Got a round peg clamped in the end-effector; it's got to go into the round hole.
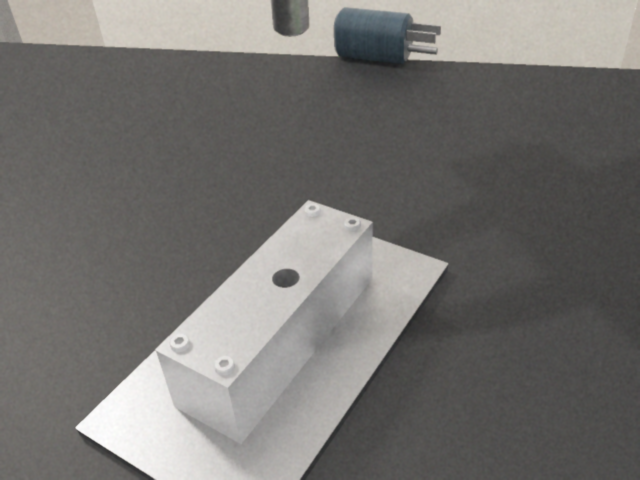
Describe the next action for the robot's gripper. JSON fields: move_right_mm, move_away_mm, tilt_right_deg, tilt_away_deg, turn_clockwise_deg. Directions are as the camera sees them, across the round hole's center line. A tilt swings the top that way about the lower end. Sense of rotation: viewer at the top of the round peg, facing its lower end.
{"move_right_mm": -9.3, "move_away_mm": 0.9, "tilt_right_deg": -1, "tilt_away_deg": 4, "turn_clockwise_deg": 0}
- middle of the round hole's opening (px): (285, 278)
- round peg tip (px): (291, 30)
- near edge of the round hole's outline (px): (286, 287)
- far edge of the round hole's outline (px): (285, 268)
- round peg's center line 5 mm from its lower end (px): (290, 11)
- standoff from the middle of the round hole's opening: 88.2 mm
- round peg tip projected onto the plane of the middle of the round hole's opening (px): (312, 277)
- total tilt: 4°
